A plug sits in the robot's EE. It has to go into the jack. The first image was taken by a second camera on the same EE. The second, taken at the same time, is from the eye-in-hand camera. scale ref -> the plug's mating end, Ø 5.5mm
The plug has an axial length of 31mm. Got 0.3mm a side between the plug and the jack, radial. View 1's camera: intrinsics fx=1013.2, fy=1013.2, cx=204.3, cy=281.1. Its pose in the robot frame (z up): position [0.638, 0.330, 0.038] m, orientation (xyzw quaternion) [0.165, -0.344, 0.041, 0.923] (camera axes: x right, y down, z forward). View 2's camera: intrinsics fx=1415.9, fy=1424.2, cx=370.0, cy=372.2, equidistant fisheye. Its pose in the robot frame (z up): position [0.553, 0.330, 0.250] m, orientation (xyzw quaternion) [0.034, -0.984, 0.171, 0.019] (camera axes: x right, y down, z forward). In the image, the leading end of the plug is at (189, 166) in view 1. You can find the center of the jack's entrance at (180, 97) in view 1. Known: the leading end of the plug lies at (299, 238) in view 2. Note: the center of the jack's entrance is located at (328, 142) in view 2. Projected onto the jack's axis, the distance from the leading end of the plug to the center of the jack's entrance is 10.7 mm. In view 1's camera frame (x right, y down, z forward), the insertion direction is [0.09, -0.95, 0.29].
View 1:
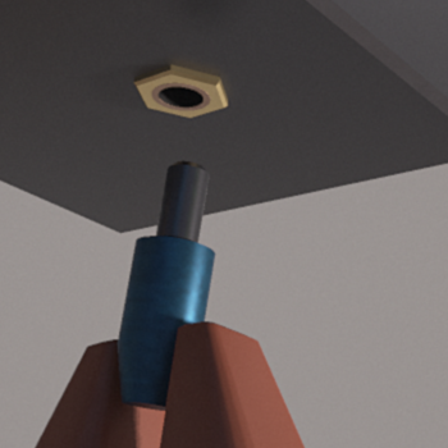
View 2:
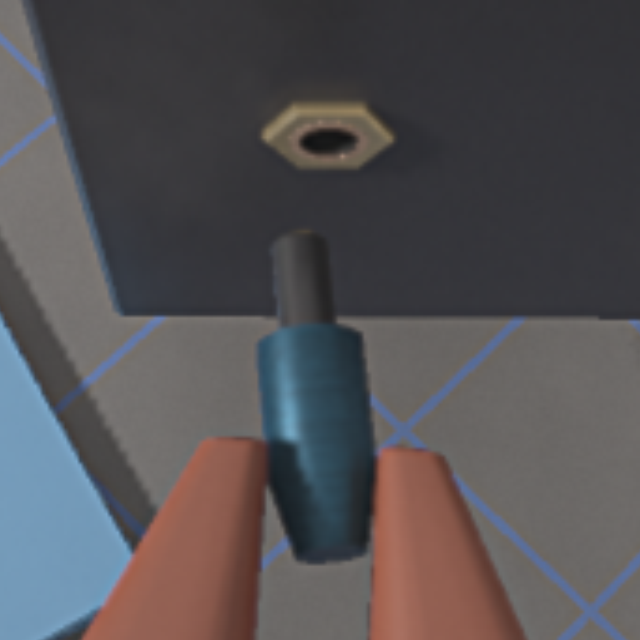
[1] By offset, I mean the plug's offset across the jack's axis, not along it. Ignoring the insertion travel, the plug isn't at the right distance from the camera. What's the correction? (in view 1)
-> Move it farther from the camera.
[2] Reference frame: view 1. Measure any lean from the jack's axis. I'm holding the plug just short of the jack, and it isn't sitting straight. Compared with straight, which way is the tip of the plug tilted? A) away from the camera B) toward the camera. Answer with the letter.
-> B
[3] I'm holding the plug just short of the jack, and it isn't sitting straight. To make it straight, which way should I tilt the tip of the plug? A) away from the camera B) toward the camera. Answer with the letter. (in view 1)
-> A
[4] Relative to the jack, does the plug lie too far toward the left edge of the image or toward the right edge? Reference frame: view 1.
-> It lies too far toward the right edge.
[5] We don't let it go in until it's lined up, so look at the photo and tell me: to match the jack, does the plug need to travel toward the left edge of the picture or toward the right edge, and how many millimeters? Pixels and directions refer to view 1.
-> Toward the left edge, 2.1 mm
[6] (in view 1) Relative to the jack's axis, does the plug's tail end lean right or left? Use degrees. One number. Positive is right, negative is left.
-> -3.4
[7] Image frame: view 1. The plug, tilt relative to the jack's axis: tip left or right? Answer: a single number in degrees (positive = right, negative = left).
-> +3.4
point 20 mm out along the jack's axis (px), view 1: (165, 237)
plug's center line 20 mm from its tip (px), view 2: (318, 435)
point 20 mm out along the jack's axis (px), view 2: (329, 328)
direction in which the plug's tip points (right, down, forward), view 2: [-0.11, -0.93, 0.34]
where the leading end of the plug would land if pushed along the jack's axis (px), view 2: (299, 141)
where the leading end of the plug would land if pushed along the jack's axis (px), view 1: (197, 91)
